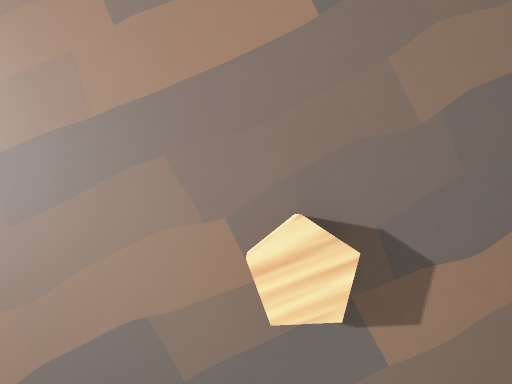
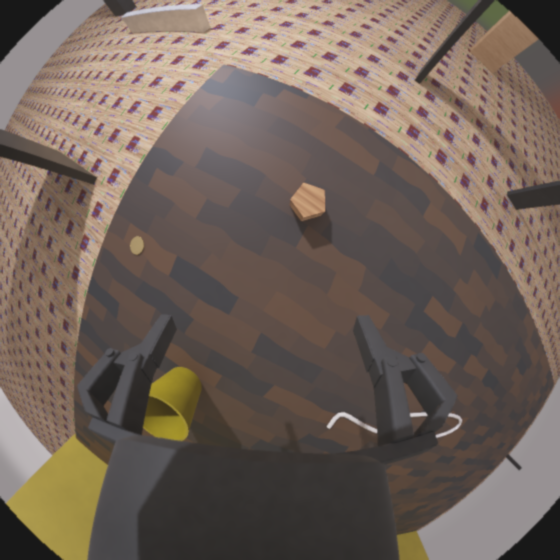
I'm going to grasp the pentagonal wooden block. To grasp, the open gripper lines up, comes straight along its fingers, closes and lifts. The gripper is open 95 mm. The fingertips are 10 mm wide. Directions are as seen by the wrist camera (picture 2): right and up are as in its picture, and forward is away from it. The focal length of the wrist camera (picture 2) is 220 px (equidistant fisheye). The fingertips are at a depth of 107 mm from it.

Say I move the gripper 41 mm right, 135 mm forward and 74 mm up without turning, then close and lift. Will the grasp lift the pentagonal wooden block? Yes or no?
No
